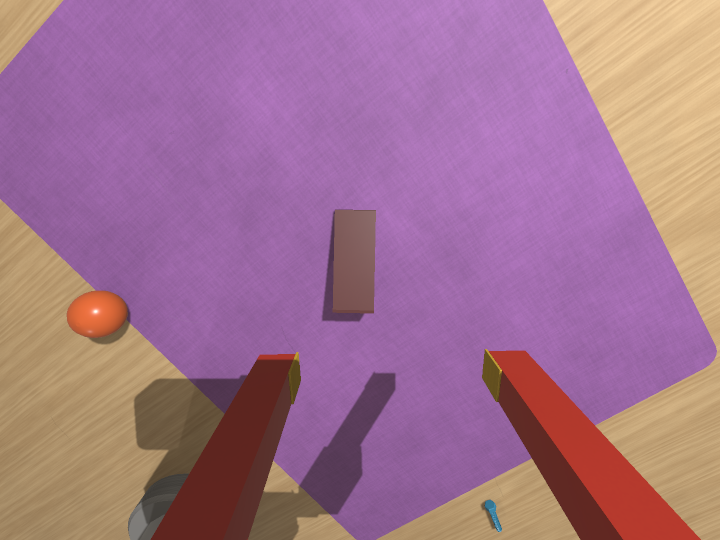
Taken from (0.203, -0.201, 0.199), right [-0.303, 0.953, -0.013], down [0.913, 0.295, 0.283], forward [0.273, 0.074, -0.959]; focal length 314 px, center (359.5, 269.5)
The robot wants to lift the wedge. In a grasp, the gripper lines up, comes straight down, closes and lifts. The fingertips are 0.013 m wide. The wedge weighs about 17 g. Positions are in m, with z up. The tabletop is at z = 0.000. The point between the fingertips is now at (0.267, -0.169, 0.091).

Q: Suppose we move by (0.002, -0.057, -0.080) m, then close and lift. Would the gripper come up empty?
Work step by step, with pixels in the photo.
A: Open fingertips: (235, 270) and (350, 267)
Their height above the table: 0.011 m
Way in: a finger hits the wedge at (351, 278).
Answer: Yes

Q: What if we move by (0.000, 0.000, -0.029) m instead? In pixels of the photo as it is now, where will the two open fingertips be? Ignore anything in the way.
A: (311, 331) and (460, 328)

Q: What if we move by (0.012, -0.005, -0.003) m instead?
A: (283, 383) and (458, 381)

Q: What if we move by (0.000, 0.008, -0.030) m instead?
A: (328, 335) and (476, 333)

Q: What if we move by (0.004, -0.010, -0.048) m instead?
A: (297, 315) and (429, 312)

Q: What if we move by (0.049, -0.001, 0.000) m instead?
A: (269, 459) and (434, 457)

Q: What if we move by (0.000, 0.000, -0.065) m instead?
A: (321, 303) and (443, 301)

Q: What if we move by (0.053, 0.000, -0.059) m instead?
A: (297, 382) and (413, 380)

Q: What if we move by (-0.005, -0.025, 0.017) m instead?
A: (220, 362) and (436, 359)
